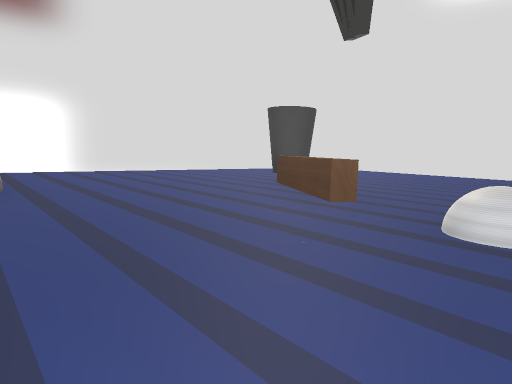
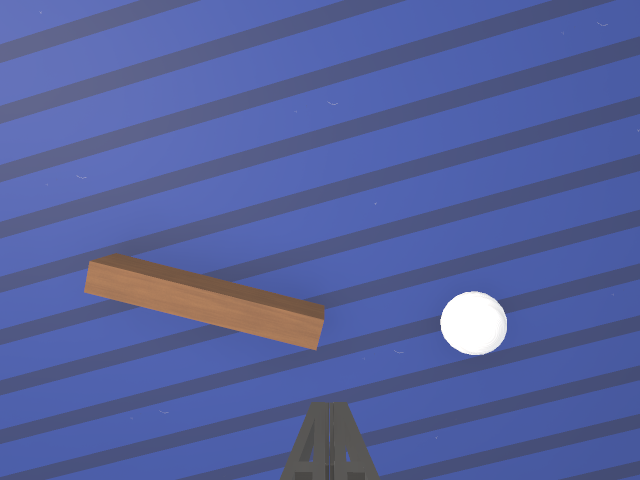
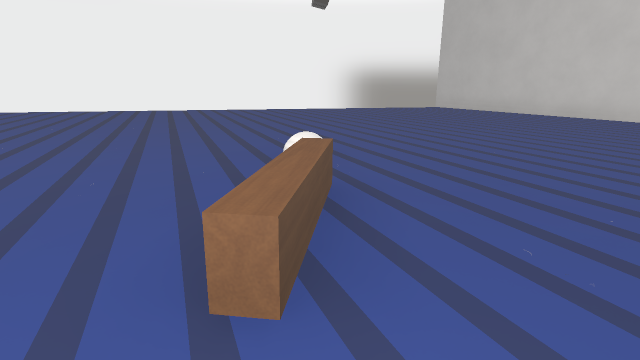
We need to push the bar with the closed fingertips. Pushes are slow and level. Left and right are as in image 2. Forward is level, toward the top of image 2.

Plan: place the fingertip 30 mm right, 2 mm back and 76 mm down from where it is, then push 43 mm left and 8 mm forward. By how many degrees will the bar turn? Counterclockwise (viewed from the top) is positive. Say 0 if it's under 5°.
0
